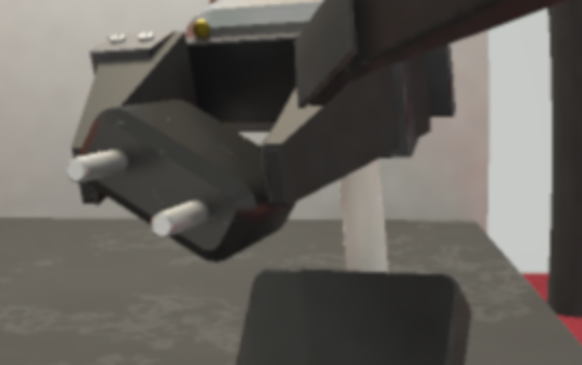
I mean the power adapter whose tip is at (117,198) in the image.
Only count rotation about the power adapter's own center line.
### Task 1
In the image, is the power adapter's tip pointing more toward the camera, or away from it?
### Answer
toward
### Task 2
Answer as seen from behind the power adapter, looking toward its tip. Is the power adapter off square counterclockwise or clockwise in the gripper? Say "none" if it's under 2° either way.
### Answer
counterclockwise
